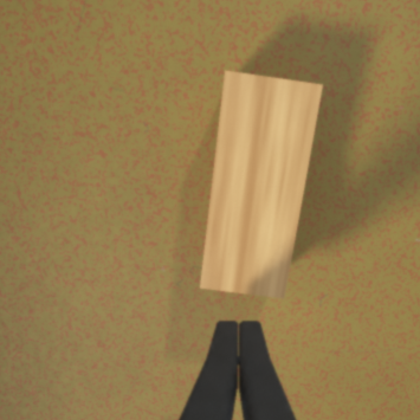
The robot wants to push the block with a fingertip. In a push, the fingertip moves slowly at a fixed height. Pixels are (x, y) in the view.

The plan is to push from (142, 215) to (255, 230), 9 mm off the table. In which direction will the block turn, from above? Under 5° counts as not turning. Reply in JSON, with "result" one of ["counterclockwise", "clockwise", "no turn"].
{"result": "counterclockwise"}
